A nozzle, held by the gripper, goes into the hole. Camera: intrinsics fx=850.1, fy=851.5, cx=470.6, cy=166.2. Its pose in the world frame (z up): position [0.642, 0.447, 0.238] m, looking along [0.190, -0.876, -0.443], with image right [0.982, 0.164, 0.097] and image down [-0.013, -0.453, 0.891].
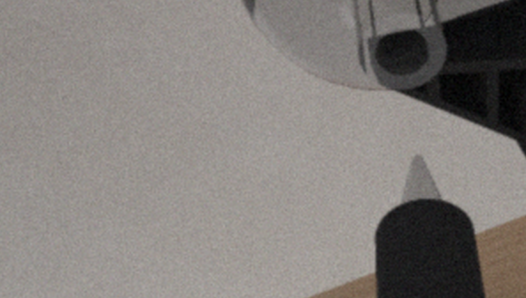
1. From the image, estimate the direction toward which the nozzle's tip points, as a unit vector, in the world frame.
[0.05, -0.43, -0.90]
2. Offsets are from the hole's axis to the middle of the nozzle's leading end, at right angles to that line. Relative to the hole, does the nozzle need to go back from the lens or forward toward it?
Forward toward the lens, 7 mm.
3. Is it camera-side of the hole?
No.
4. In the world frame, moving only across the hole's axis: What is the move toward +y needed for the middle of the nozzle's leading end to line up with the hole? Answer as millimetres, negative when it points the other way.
7
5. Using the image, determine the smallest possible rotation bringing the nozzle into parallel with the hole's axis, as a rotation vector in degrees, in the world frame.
[2, 3, -1]
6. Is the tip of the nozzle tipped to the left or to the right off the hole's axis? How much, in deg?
2.6° right
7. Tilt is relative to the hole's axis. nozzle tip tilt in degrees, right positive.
2.6
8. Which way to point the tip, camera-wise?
Toward the camera.
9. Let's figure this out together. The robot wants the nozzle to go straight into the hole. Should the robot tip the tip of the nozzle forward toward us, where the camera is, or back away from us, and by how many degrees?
Forward toward us, 2.1 degrees.
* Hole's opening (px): x=402, y=52
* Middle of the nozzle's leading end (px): x=417, y=158
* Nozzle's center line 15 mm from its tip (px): x=423, y=221
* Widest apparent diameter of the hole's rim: 55 px
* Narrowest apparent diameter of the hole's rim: 47 px
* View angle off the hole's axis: 31.9°
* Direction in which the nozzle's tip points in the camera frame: [-0.11, -0.61, 0.79]
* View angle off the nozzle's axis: 37.0°
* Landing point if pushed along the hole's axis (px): x=405, y=88
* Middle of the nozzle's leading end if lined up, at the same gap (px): x=415, y=121
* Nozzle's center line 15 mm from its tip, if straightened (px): x=428, y=223
